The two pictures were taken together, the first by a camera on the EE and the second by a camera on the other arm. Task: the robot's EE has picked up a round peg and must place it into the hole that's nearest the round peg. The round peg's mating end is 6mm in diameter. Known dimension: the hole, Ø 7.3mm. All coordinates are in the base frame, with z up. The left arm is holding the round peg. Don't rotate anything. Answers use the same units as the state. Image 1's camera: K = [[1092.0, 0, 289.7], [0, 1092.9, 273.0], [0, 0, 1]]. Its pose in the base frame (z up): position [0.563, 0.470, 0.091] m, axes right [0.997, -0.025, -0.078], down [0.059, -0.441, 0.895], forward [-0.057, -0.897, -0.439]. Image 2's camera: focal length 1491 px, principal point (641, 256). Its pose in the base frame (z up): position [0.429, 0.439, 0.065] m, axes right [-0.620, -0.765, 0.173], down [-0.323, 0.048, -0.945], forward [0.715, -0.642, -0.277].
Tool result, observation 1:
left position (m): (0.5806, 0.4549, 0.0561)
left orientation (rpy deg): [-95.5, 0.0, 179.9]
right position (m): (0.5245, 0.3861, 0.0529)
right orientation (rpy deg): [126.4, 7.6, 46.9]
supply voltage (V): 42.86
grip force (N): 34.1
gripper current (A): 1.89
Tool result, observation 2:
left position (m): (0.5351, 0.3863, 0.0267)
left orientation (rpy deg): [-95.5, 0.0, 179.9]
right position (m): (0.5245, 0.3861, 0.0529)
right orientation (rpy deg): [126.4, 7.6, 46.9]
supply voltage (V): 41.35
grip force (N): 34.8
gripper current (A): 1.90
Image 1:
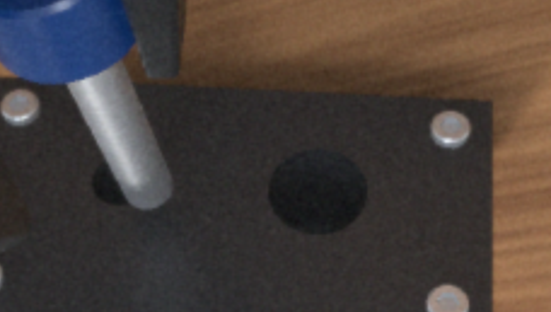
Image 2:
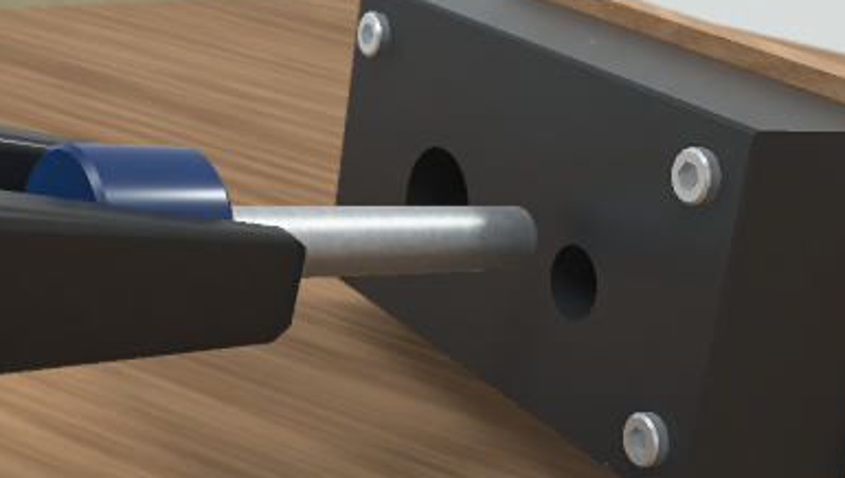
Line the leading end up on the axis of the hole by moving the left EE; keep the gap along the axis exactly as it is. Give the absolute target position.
(0.5305, 0.3863, 0.0236)
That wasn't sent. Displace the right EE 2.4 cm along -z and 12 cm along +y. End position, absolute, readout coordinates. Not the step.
(0.5245, 0.5061, 0.0289)
